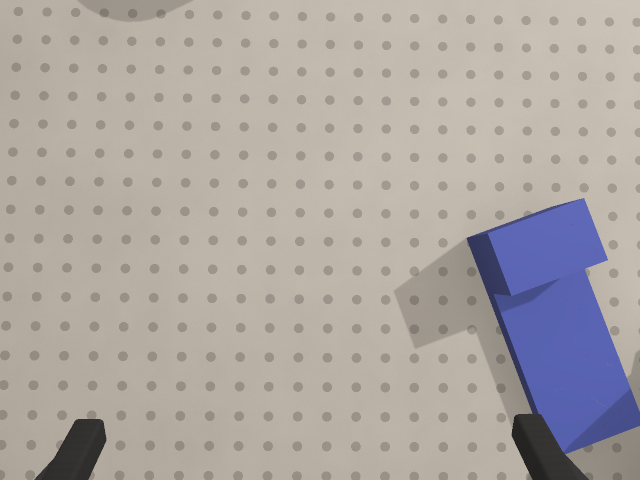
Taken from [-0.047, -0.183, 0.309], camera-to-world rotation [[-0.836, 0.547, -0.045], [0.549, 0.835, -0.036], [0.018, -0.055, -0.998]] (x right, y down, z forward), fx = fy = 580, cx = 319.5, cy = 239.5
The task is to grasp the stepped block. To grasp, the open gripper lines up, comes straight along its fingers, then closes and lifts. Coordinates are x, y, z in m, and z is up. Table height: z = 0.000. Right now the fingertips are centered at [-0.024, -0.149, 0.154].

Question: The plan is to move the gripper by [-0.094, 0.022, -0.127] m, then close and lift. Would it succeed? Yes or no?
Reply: No
